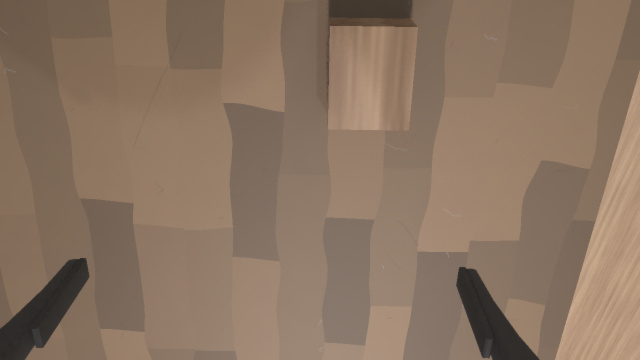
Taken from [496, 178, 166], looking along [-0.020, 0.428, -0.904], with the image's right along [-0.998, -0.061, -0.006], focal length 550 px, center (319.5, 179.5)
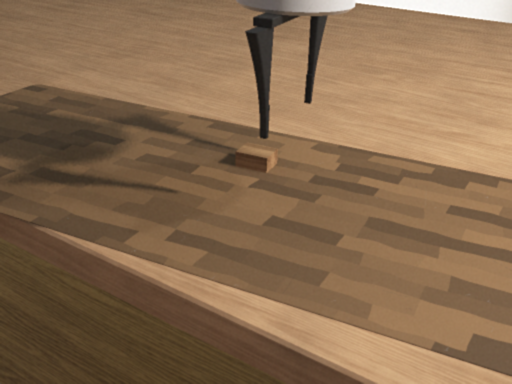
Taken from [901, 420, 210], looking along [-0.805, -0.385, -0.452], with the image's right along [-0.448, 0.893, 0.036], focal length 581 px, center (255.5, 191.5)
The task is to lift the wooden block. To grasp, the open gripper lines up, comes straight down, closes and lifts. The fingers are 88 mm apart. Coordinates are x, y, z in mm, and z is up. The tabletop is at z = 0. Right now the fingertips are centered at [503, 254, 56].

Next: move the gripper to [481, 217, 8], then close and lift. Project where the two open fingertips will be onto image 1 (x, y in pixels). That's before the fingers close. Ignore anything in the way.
[215, 68] and [519, 76]

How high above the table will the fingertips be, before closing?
8 mm

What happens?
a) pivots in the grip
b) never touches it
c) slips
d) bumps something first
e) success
e

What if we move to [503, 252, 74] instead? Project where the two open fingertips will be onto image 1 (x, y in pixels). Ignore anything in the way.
[54, 304] and [478, 314]
